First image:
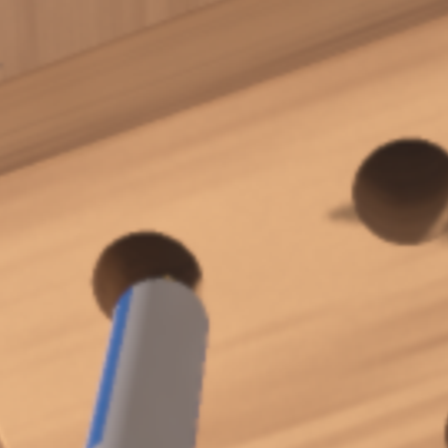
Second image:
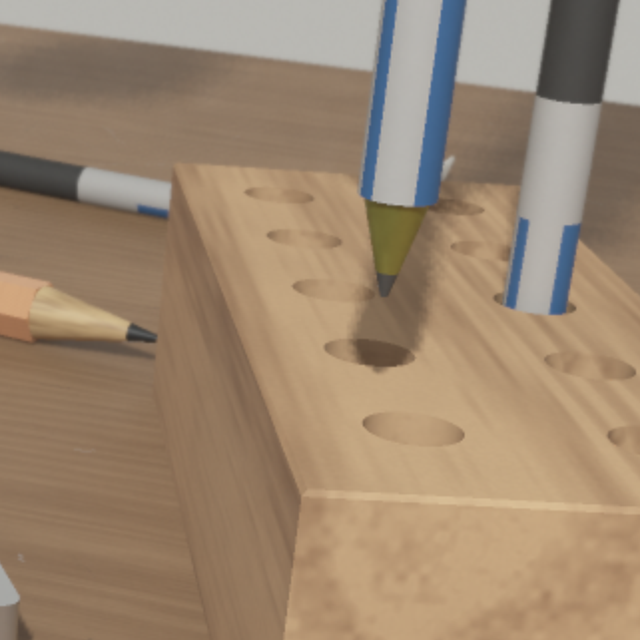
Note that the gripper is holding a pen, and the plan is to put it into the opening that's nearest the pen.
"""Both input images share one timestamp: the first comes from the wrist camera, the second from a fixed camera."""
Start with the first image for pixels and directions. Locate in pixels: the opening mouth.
(147, 283)

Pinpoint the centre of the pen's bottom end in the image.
(168, 279)

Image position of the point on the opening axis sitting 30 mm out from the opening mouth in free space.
(120, 423)

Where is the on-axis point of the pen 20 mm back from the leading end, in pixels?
(152, 374)

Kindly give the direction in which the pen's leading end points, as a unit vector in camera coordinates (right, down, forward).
[0.04, -0.38, 0.92]

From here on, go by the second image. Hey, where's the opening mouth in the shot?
(413, 428)

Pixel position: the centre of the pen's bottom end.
(383, 296)

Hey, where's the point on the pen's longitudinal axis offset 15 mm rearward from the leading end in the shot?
(404, 142)

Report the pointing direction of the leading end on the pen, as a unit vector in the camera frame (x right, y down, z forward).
[-0.08, 0.92, 0.39]

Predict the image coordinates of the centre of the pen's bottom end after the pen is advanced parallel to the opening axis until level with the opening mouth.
(368, 412)

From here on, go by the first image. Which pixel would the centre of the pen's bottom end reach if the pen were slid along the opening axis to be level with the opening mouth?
(176, 230)

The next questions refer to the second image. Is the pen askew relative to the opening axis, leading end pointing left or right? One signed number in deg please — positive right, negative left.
0

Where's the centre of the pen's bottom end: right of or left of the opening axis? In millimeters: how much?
5 mm left

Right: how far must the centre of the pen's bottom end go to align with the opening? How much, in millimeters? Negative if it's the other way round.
5

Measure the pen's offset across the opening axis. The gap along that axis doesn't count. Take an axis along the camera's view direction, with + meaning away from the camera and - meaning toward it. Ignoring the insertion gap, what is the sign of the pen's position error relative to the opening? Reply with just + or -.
+

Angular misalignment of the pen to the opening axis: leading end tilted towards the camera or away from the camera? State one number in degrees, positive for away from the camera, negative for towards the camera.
0

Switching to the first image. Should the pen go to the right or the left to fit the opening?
It should go to the left.

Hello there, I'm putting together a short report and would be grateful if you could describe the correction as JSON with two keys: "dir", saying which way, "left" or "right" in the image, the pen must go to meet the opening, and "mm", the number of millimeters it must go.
{"dir": "left", "mm": 2}
